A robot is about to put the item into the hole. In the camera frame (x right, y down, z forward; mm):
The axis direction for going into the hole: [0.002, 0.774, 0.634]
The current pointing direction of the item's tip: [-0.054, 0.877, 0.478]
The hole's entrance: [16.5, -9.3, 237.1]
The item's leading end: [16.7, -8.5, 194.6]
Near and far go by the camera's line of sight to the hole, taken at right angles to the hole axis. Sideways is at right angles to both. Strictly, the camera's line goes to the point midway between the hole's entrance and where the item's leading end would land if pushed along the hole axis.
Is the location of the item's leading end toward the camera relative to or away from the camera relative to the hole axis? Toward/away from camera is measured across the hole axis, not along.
Toward
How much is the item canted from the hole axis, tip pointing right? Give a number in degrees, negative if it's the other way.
-2
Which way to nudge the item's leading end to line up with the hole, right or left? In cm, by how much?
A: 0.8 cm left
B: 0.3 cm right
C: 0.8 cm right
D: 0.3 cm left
D
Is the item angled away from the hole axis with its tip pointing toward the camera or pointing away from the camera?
Toward
